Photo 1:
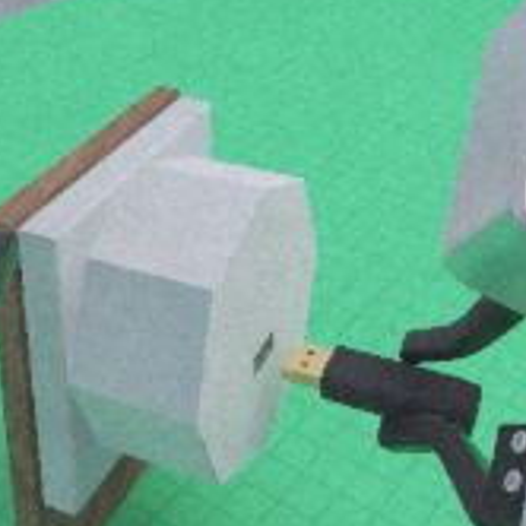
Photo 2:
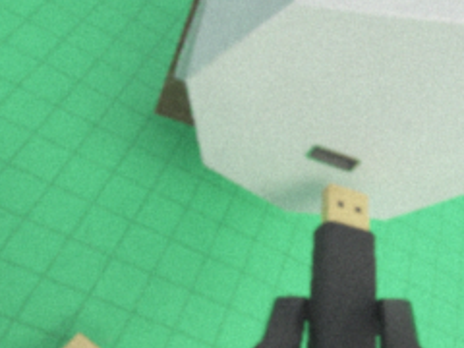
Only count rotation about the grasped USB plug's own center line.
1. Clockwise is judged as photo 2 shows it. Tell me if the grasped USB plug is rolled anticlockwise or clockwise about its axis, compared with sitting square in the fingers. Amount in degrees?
clockwise, 30.6°
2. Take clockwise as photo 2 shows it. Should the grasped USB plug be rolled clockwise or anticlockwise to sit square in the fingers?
anticlockwise
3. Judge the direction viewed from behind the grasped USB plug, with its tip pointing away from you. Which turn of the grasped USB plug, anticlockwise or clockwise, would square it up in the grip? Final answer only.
anticlockwise
